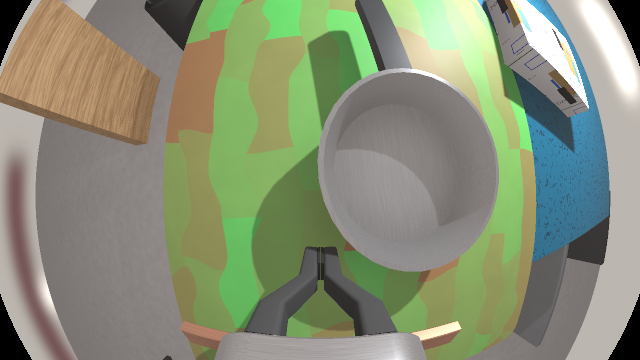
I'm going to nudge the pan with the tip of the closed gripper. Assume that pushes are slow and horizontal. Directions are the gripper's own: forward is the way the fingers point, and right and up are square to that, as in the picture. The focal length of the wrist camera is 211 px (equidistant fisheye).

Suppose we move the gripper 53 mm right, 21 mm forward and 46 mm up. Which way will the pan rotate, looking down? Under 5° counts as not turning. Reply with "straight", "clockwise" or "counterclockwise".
straight
